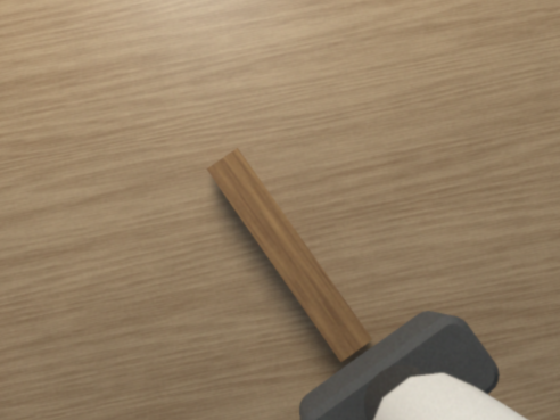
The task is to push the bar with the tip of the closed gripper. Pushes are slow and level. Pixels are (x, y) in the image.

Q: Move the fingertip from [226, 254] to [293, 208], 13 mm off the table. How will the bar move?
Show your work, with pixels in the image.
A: In the image, it goes mostly right.
The center of mass is at [288, 253].
The push's line passes above the center of mass.
Pushing right, above the center of mass, turns it clockwise.
Answer: It slides, and turns clockwise by about 30° (seen from above).
